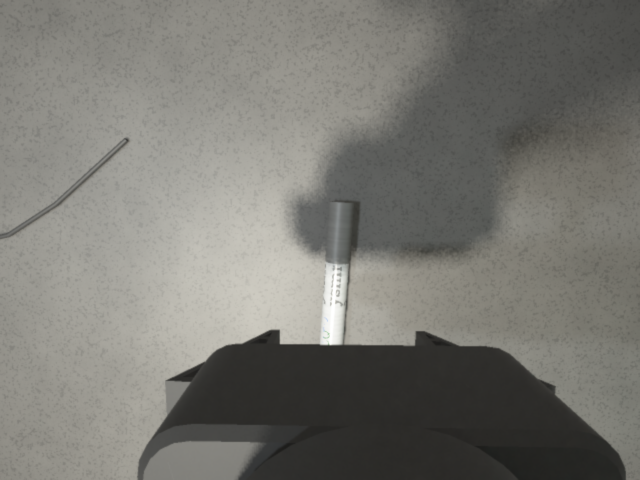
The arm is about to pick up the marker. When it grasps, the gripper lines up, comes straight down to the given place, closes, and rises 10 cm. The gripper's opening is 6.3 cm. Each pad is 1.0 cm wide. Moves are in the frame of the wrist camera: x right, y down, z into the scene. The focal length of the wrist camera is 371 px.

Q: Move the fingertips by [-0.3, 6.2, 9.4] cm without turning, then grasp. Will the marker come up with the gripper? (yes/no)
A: yes
